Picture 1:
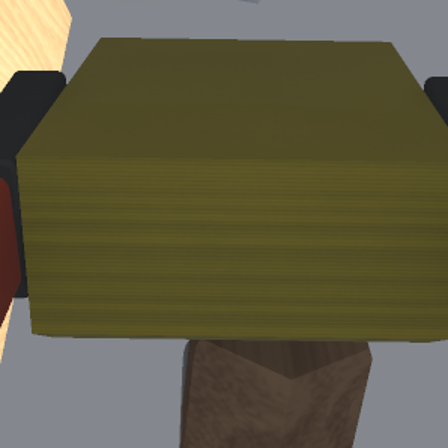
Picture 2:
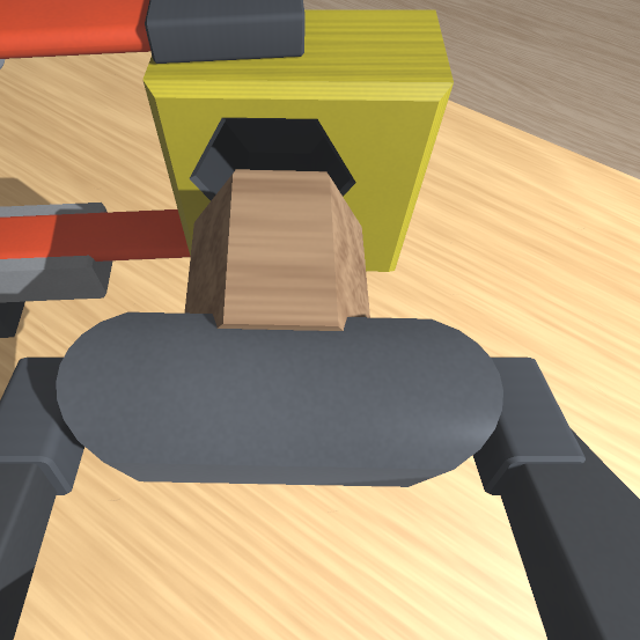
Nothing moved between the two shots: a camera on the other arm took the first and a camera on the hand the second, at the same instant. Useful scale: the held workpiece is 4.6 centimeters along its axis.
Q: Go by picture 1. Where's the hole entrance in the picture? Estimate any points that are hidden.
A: [278, 257]

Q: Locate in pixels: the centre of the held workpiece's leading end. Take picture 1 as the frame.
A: [281, 311]

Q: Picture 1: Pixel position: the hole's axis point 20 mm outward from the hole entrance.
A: [275, 367]

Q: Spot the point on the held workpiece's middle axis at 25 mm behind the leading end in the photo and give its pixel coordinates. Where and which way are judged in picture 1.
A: [261, 430]

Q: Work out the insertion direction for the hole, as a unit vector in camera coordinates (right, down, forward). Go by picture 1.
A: [0.02, -0.95, -0.32]

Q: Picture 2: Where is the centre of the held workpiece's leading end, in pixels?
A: [278, 218]

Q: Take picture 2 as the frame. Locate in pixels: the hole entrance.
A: [271, 180]

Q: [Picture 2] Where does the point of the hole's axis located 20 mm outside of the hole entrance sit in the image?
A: [264, 258]

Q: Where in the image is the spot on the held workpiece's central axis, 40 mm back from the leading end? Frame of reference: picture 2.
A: [276, 436]

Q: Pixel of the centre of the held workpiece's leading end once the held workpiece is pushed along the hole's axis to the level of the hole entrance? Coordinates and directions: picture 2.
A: [281, 177]

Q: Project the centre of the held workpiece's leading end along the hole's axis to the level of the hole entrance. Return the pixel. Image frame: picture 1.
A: [283, 251]

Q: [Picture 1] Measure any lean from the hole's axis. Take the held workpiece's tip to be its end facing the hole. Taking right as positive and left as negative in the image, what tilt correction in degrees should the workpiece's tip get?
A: -6°

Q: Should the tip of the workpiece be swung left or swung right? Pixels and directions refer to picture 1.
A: It should be swung left.

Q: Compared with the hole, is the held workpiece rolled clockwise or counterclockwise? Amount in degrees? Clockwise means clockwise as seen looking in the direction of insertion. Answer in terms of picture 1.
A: Clockwise, 3°

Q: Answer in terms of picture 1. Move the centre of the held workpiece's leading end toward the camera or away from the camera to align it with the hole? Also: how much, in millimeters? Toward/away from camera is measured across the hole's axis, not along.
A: Toward, 2 mm

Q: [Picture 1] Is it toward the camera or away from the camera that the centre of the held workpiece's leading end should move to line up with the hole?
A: Toward

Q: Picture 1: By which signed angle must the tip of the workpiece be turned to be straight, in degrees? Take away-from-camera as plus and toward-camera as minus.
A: +3°

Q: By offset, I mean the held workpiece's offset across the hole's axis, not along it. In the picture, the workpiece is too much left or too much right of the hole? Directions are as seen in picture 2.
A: Too much right

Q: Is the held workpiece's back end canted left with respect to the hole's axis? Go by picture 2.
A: No

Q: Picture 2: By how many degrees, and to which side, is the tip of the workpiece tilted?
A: 3° to the left

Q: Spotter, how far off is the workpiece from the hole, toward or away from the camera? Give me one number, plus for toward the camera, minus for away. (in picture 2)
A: +1 mm

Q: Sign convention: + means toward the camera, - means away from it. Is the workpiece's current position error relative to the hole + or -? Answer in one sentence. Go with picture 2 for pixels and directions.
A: The error is +.
